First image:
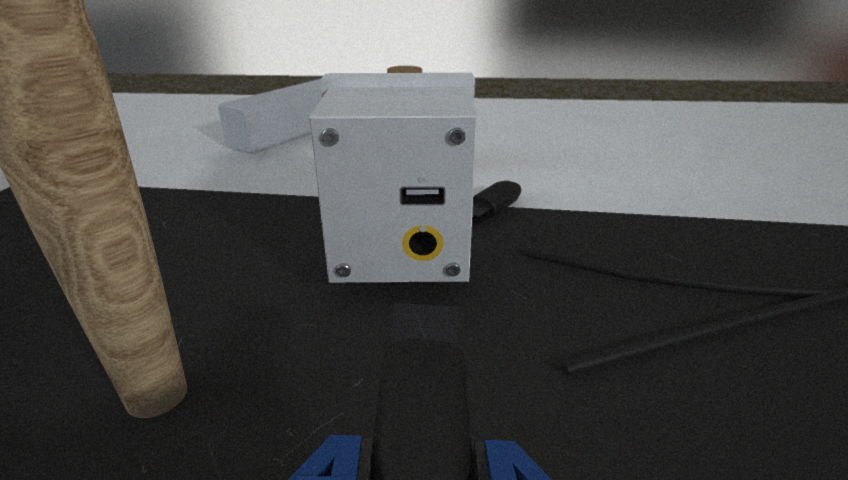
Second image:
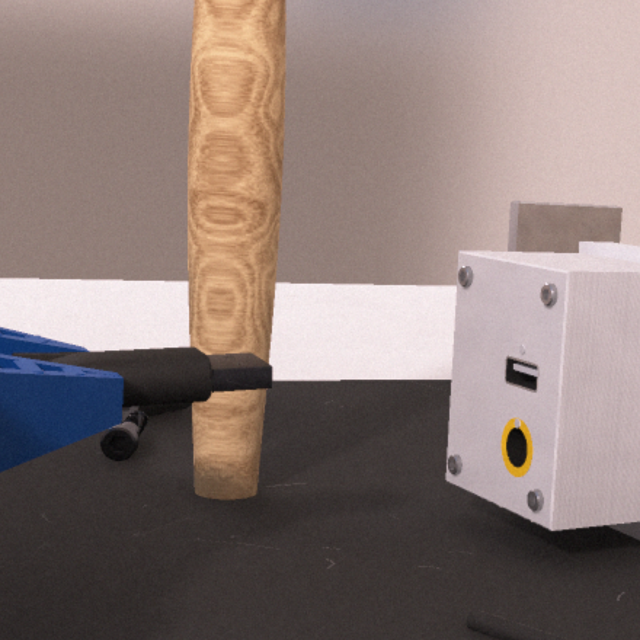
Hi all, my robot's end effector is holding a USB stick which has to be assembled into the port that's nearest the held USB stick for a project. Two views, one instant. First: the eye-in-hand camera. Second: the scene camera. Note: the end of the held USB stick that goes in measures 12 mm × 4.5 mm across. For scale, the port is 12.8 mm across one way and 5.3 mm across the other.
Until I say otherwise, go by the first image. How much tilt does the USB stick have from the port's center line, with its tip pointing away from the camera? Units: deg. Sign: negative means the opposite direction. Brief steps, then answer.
Tip at (425, 313)
30 mm back along its center line: (422, 450)
If it were straight, that would be at (427, 445)
The difference has a component of 5.0 px farther from the camera
At about 4.72 px/mm, that's 5.0 / 4.72 = 1.1 mm
Its tail end leans asin(1.1 / 30) = 2° that way, so its tip points closer to the camera
Answer: -2
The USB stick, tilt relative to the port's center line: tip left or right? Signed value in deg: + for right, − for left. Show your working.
Tip at (425, 313)
30 mm back along its center line: (422, 450)
If it were straight, that would be at (427, 445)
The difference has a component of 5.3 px left
At about 7.1 px/mm, that's 5.3 / 7.1 = 0.7 mm
Its tail end leans asin(0.7 / 30) = 1° that way, so its tip points right
Answer: 1
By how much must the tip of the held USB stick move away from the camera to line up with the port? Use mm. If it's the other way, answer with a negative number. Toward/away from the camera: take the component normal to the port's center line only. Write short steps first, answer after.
The first image: tip at (425, 313), port at (422, 196)
The second image: tip at (262, 370), port at (521, 374)
Let g be the gap along the axis, d the offset away from the first image's camera, and s the offset to the right in the first image
s ≈ 0.1 mm
In the first image it looks 22.5 mm out along the axis: 0.41 g + 0.91 d = 22.5
In the second image it looks 50.4 mm out along the axis: 0.85 g + 0.09 d - 0.52 s = 50.4
Solving: g = 59.6 mm, d = -2.1 mm
Answer: 2.1
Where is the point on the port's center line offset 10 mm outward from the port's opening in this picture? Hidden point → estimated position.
(422, 210)
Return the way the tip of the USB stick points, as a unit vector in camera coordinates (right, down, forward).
[0.02, -0.52, 0.85]
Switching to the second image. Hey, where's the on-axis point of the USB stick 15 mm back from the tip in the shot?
(186, 374)
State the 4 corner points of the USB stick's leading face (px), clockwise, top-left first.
(251, 352), (273, 365), (272, 388), (251, 374)
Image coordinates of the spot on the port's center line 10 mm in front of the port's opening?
(482, 375)
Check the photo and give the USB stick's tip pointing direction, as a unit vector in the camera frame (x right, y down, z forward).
[0.85, -0.07, 0.52]
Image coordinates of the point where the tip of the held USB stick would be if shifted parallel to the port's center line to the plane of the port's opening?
(522, 362)
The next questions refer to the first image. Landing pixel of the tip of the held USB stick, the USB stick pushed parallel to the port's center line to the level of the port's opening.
(422, 188)
